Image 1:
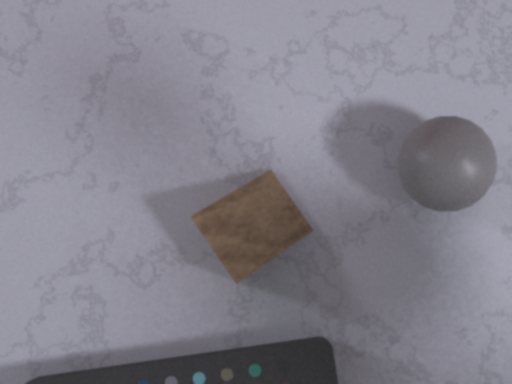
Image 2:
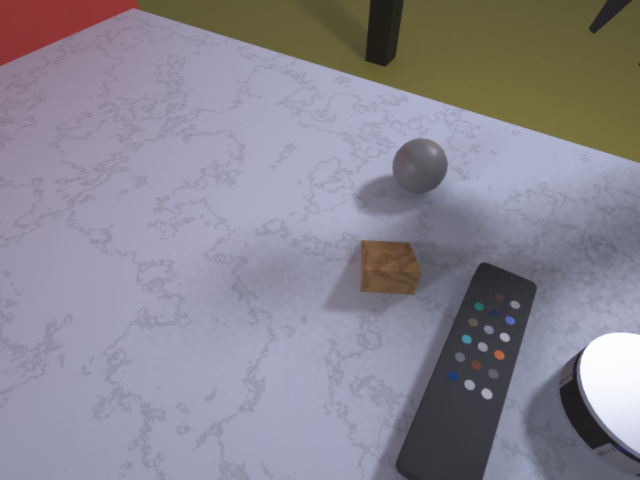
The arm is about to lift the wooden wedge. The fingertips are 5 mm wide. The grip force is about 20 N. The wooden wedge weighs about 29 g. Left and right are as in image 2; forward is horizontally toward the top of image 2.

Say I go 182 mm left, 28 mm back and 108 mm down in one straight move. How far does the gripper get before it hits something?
All the way
